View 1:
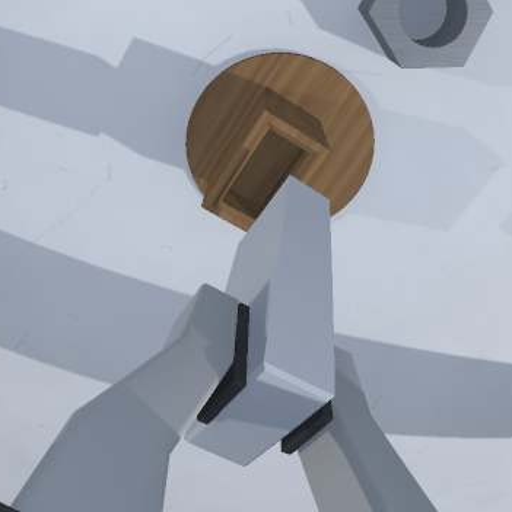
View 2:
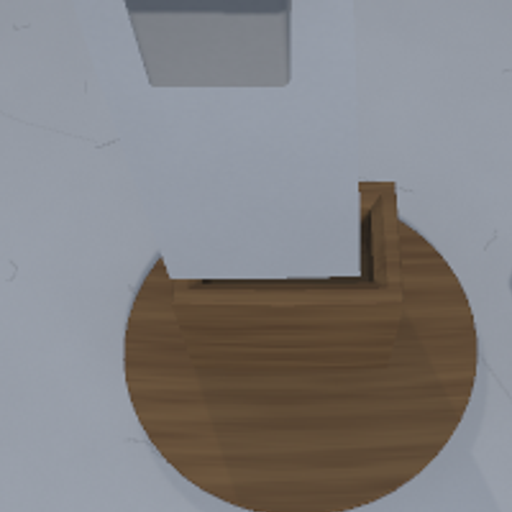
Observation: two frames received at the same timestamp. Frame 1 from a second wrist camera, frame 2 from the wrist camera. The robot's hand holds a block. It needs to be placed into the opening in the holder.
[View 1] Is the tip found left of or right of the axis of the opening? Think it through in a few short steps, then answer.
Tip at x=282, y=221, opening at x=264, y=180
Gap along the axis ≈ 14.5 mm
Pushed straight in, it lands at x=281, y=199
Its miss has a component of 16.5 px right
Scale that way ≈ 3.15 px/mm
Offset = 16.5 / 3.15 = 5.2 mm
Final answer: right
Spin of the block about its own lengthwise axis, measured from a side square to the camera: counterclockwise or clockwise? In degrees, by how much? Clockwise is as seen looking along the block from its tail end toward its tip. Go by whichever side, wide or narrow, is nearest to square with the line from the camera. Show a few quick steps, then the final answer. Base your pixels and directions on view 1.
Across its tip, its midline runs from x=265, y=210 to x=299, y=231
Square to the camera, that would run from x=262, y=218 to x=302, y=224
So it's rolled about 27° clockwise
Final answer: clockwise, 27 degrees
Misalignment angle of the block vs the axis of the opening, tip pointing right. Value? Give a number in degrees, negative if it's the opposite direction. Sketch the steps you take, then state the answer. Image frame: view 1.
Tip at x=282, y=221
50 mm back along its center line: x=266, y=336
If it were straight, that would be at x=289, y=335
The difference has a component of 23.7 px left
At about 4.86 px/mm, that's 23.7 / 4.86 = 4.9 mm
Its tail end leans asin(4.9 / 50) = 6° that way, so its tip points right
Final answer: 6
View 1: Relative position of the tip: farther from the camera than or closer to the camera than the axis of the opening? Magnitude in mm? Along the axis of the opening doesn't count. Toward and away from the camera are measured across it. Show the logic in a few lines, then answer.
View 1: tip at x=282, y=221, opening at x=264, y=180
View 2: tip at x=266, y=243, opening at x=288, y=240
Let g be the gap along the axis, d the offset away from view 1's camera, and s the offset to the right in view 1
s ≈ 5.2 mm
In view 1 it looks 12.1 mm out along the axis: 0.4 g + 0.92 d - 0.04 s = 12.1
In view 2 it looks -0.3 mm out along the axis: 0.48 g - 0.46 d - 0.75 s = -0.3
Solving: g = 14.3 mm, d = 7.1 mm
Final answer: farther, 7.1 mm
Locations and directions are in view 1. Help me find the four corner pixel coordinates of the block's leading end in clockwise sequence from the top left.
x=290, y=177, x=325, y=199, x=275, y=261, x=242, y=242
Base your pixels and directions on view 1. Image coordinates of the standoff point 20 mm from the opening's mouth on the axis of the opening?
x=263, y=208
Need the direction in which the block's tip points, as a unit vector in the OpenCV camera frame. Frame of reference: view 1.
[0.08, -0.37, 0.93]
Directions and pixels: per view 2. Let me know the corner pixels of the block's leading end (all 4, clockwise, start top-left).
x=185, y=213, x=351, y=208, x=354, y=274, x=177, y=277
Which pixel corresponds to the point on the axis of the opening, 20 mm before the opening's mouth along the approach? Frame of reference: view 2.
x=285, y=178
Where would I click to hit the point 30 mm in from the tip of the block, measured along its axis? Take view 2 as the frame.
x=242, y=113
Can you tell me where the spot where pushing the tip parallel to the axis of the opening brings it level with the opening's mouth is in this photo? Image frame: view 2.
x=270, y=283
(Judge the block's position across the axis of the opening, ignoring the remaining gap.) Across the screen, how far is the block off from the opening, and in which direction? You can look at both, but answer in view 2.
3.5 mm to the left
